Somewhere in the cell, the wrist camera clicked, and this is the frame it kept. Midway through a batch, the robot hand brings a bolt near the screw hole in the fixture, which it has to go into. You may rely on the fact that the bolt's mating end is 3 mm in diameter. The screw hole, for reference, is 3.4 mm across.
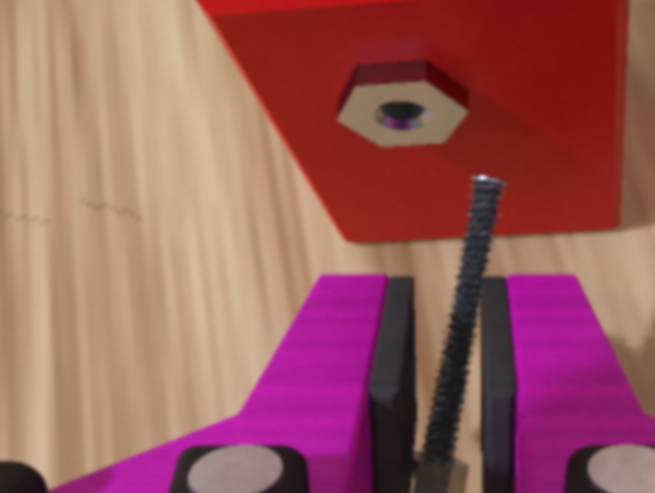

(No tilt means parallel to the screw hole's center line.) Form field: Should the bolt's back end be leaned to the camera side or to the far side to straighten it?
The back end should be leaned 22° to the camera side.
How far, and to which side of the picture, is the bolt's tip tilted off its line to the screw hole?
10° to the right
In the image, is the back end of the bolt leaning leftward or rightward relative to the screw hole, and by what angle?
Leftward, 10°
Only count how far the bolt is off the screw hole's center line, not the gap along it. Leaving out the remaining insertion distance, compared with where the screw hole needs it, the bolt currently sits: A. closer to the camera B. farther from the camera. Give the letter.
B
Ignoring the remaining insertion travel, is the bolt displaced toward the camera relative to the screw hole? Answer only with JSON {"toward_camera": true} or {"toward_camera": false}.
{"toward_camera": false}
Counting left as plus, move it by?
7.3 mm
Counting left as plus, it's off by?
-7.3 mm
